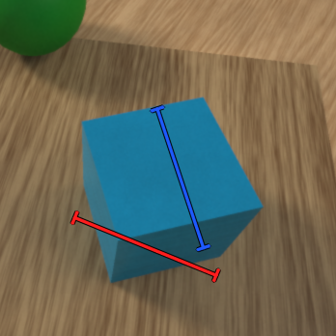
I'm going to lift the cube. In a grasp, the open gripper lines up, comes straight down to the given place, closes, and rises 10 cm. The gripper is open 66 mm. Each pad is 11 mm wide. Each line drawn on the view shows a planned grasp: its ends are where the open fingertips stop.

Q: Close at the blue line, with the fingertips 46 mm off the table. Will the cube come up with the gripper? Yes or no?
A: Yes
